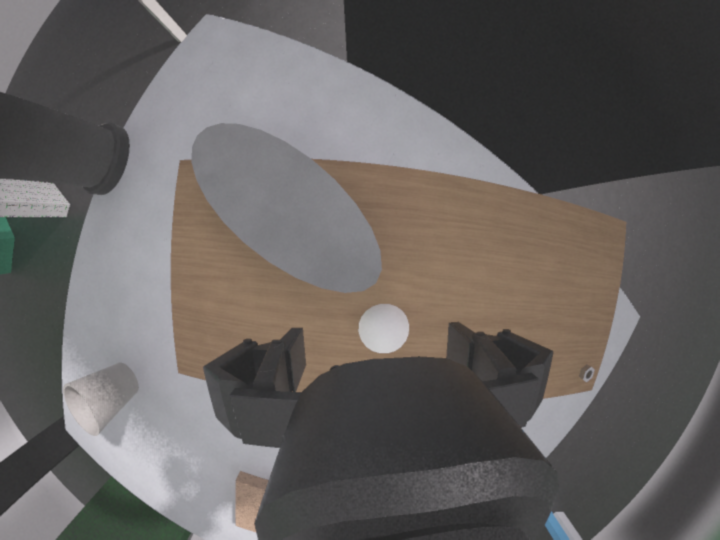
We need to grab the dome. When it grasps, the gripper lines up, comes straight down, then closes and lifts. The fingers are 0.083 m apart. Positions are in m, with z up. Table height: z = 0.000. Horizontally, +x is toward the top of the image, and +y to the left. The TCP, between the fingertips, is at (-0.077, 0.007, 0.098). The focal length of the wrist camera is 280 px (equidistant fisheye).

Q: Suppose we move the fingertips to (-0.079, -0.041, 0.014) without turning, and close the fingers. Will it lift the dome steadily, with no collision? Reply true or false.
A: false

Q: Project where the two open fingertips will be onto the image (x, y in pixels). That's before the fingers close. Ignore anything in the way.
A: (378, 312) and (468, 307)

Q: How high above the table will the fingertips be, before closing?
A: 0.014 m

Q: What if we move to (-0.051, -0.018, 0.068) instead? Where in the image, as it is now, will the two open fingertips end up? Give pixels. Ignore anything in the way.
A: (349, 293) and (470, 288)

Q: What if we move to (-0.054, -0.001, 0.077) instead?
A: (321, 301) and (451, 296)
